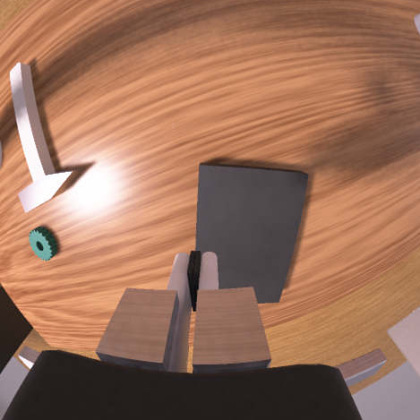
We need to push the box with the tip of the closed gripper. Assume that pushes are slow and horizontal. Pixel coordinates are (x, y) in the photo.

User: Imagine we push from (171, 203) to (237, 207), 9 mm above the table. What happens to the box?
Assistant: It slides, and turns clockwise by about 20° (seen from above).
